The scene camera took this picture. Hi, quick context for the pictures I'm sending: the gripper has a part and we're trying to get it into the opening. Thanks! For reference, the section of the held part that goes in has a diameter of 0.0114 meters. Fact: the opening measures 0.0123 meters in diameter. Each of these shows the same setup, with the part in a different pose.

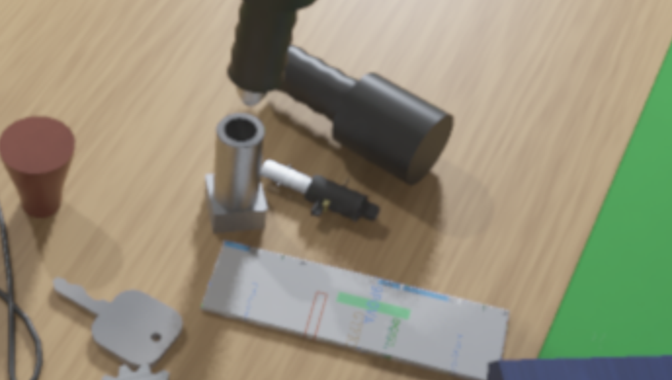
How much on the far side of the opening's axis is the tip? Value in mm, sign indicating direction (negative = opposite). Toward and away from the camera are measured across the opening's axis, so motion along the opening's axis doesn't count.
+4
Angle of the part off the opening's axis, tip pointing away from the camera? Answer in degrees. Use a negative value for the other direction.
-4
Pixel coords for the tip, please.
(249, 100)
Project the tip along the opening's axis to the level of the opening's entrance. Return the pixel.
(248, 121)
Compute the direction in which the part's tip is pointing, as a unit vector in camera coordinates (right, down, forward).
[-0.06, 0.73, 0.68]
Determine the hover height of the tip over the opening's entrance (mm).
11 mm

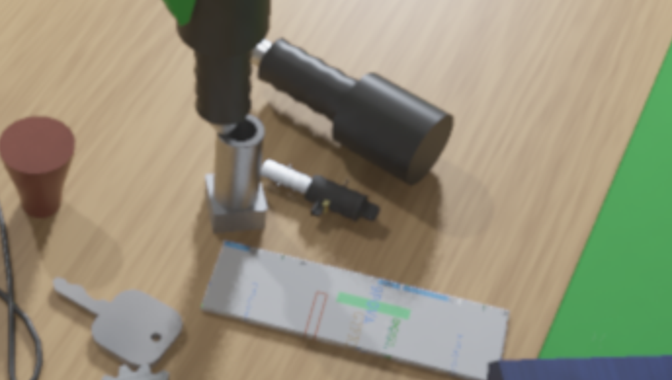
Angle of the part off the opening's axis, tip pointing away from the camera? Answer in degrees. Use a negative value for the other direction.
+3
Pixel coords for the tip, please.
(223, 127)
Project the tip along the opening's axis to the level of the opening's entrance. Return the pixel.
(223, 129)
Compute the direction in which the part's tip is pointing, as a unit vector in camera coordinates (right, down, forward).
[0.09, 0.65, 0.75]
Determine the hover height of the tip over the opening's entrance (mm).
1 mm

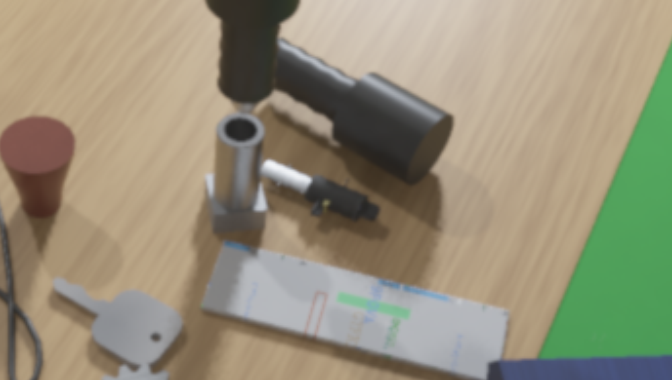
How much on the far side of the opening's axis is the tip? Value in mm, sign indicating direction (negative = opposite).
-2
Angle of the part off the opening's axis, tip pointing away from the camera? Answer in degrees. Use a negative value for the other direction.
+1
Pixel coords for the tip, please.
(244, 107)
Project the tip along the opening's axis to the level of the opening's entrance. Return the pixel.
(242, 133)
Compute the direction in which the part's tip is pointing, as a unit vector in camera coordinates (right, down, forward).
[0.05, 0.68, 0.73]
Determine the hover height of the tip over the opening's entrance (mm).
14 mm

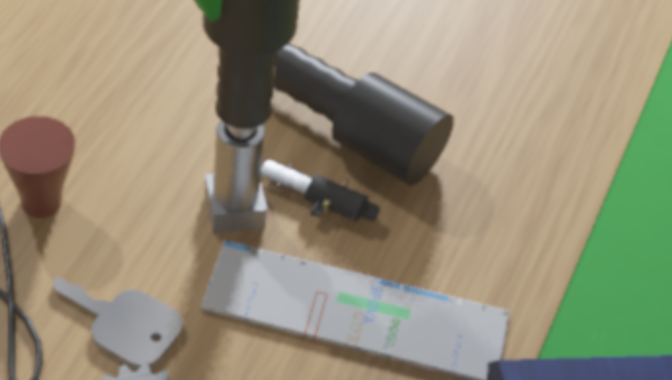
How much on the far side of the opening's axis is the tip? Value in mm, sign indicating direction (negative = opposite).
-2
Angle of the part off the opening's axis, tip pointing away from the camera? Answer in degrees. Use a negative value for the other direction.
0
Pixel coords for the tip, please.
(241, 132)
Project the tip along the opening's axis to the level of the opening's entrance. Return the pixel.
(241, 134)
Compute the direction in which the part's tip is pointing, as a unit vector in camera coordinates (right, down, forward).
[0.04, 0.69, 0.72]
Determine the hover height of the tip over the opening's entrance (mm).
1 mm

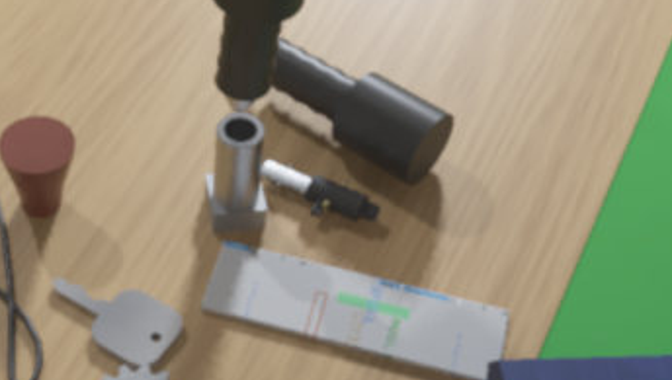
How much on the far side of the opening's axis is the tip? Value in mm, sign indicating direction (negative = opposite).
+2
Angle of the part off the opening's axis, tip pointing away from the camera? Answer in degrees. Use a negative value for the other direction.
-1
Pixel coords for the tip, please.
(238, 105)
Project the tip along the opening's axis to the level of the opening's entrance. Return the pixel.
(237, 126)
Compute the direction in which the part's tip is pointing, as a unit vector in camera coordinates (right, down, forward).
[-0.02, 0.69, 0.72]
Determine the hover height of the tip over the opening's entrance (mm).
11 mm

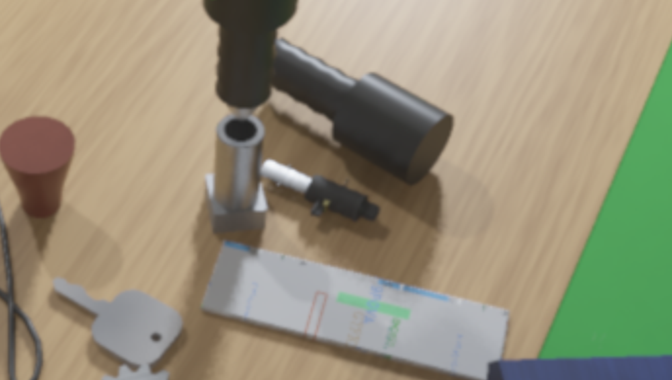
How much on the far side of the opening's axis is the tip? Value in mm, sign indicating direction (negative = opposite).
0
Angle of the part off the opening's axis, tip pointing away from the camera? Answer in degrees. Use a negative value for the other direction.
0
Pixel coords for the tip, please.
(241, 113)
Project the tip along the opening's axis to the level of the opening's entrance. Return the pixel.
(240, 129)
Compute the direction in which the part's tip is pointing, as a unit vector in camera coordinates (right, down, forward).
[0.04, 0.69, 0.72]
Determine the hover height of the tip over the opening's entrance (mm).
9 mm

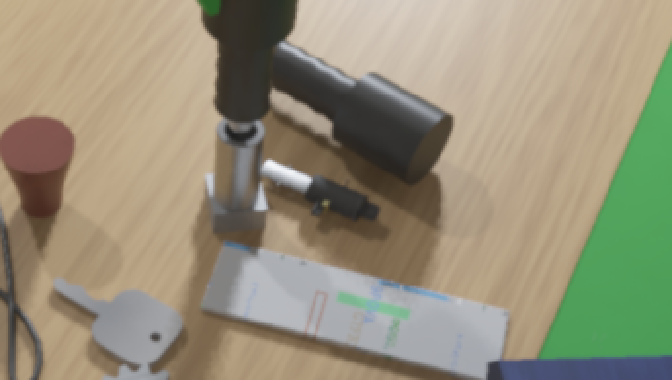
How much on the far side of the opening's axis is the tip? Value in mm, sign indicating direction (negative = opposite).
0
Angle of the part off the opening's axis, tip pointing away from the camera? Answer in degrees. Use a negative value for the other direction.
0
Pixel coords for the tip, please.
(240, 126)
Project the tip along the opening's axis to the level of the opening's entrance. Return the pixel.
(239, 129)
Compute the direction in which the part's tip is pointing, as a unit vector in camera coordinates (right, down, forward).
[0.04, 0.68, 0.73]
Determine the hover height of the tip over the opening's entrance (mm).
2 mm

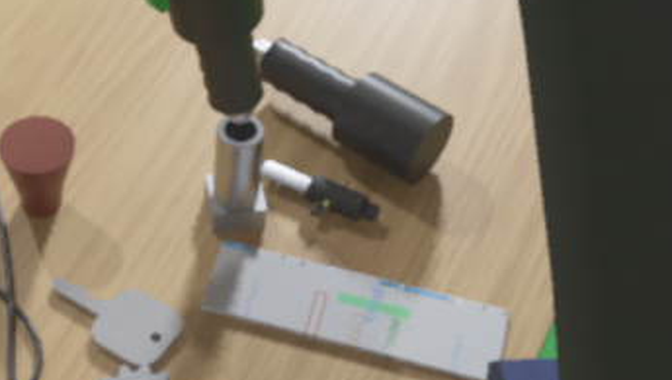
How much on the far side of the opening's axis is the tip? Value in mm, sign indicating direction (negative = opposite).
0
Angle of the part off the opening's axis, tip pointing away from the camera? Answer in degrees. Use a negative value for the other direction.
+3
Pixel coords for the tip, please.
(240, 116)
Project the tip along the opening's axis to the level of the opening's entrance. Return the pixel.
(239, 130)
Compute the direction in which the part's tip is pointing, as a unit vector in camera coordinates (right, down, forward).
[0.24, 0.65, 0.73]
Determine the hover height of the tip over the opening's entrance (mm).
7 mm
